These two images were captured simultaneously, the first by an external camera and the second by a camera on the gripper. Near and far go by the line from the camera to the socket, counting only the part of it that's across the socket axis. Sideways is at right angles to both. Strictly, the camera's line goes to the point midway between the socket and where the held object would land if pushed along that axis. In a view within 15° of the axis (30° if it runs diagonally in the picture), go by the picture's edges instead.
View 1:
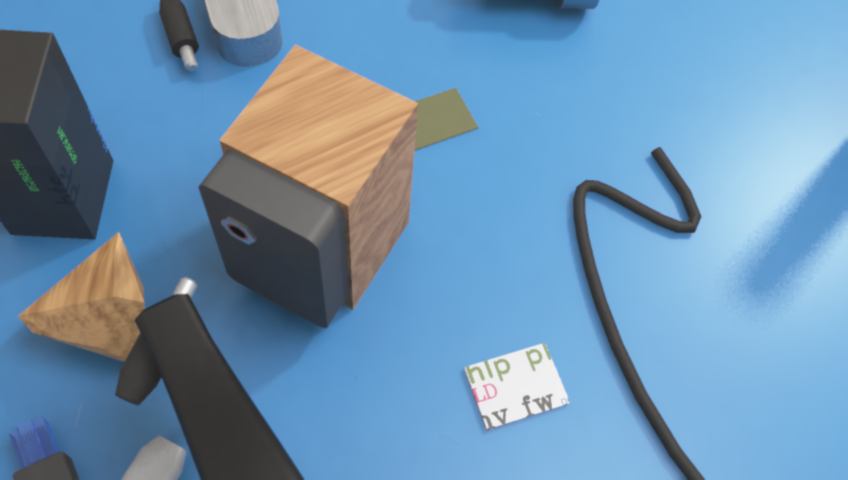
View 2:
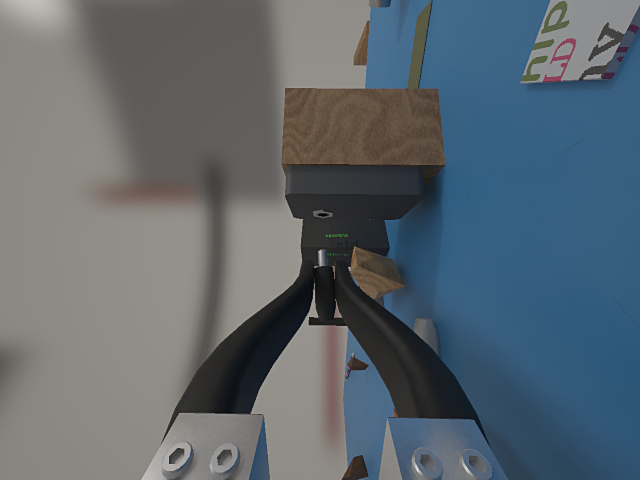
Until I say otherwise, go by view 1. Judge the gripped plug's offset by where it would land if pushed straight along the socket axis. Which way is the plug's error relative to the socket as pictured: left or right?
Left

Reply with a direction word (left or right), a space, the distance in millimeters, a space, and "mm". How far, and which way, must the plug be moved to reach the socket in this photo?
right 2.9 mm

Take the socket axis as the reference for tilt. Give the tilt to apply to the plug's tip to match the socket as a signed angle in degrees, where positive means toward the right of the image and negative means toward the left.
+8°

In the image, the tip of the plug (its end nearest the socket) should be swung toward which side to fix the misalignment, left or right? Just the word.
right
